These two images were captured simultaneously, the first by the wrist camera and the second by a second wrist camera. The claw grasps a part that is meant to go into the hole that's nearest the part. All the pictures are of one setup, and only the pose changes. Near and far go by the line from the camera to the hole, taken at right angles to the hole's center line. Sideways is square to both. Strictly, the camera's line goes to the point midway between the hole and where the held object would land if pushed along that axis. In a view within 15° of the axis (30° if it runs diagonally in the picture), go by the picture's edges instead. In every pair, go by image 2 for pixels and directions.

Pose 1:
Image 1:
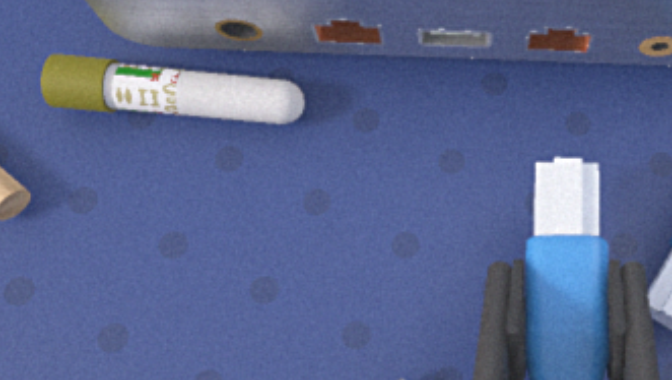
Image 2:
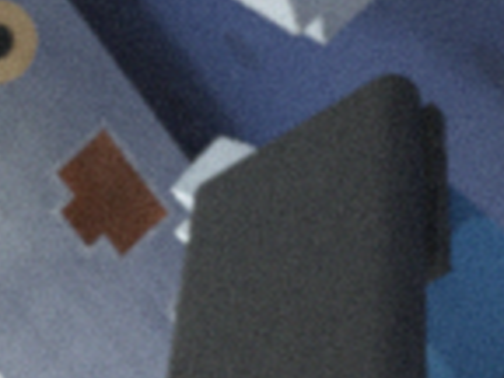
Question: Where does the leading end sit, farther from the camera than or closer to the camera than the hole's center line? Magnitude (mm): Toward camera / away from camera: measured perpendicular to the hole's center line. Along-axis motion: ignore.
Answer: 0 mm
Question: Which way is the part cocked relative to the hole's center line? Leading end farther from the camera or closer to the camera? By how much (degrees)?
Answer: farther, 1°
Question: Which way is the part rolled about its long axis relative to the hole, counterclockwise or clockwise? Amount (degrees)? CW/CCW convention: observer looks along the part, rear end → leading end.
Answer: counterclockwise, 4°
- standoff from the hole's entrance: 26 mm

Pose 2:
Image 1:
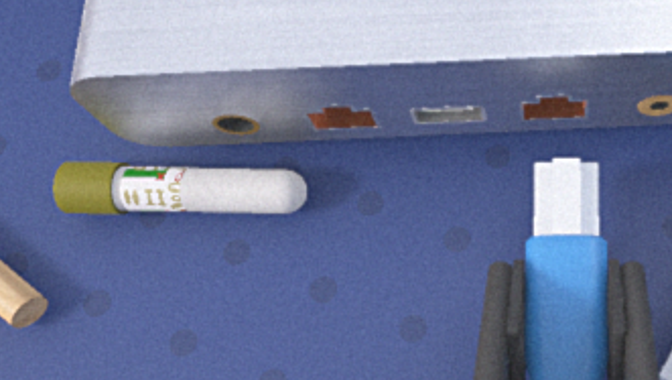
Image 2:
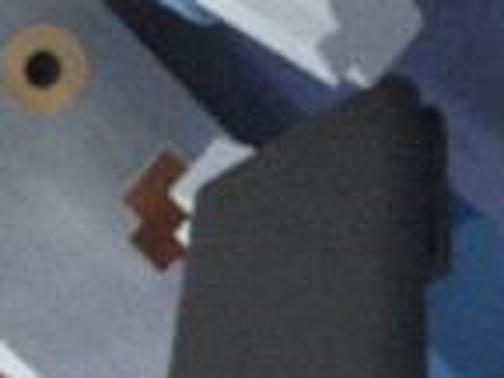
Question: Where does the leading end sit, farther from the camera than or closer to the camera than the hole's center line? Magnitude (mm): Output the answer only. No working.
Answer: closer, 1 mm
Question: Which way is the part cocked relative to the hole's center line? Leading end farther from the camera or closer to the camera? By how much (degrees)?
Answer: closer, 3°
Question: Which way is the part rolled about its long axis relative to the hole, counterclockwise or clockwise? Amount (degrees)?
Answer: 0°
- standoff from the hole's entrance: 12 mm

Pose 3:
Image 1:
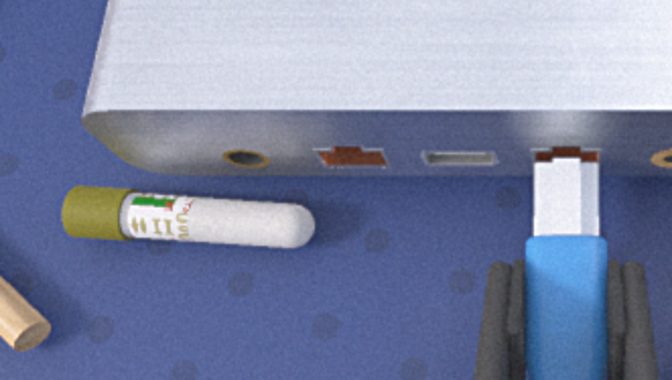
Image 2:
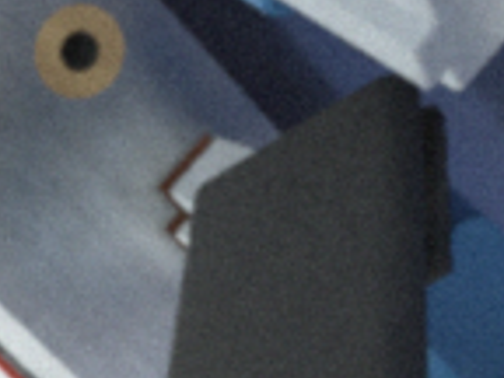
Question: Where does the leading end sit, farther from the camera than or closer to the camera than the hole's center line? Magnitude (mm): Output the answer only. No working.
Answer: 0 mm
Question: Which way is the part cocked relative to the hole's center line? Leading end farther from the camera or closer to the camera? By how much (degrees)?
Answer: 0°
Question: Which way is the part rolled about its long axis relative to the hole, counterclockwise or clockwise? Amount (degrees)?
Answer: 0°
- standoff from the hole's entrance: 2 mm

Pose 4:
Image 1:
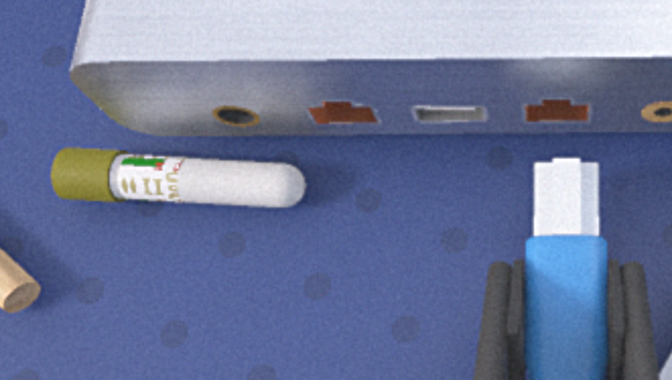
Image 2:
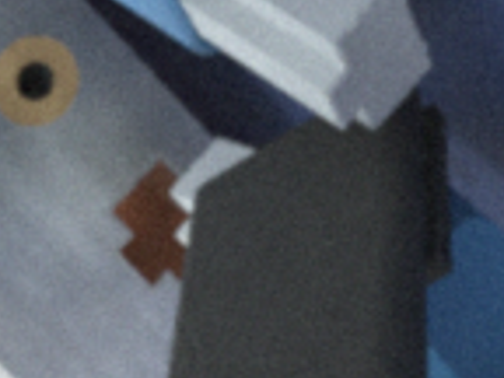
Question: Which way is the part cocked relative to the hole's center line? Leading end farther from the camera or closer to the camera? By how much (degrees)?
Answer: closer, 1°
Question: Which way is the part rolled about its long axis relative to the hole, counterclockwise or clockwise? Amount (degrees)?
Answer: 0°
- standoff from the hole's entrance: 10 mm
